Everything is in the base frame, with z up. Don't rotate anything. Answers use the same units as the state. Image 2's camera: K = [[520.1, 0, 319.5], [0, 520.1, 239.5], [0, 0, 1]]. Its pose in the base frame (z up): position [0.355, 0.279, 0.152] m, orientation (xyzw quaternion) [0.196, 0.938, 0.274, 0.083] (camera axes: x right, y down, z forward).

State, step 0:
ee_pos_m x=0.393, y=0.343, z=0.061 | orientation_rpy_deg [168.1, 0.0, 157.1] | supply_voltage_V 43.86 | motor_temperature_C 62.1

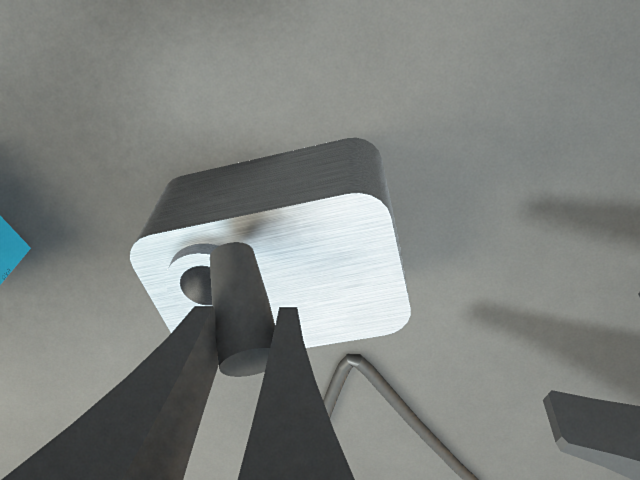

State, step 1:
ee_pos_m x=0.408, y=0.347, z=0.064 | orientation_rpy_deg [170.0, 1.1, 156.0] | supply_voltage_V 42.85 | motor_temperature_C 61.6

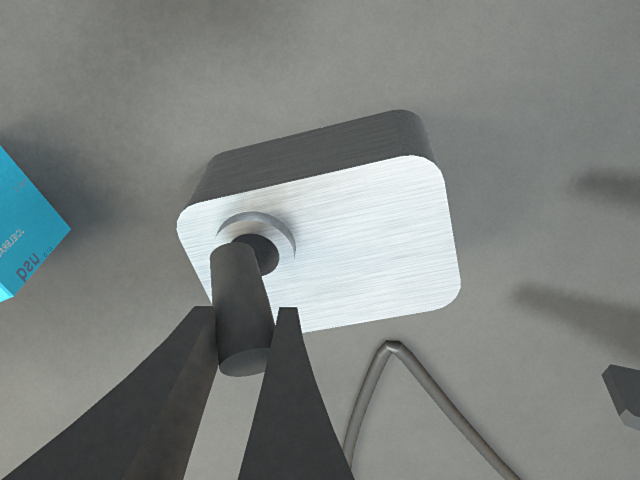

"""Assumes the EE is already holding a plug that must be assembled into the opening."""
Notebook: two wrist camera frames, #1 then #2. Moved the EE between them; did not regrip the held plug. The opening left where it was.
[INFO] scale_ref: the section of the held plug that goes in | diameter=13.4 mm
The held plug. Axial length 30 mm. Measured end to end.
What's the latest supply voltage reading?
42.85 V

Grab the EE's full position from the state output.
x=0.408, y=0.347, z=0.064

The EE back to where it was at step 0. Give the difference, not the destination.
x=-0.015, y=-0.004, z=-0.003

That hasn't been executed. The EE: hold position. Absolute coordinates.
x=0.408, y=0.347, z=0.064
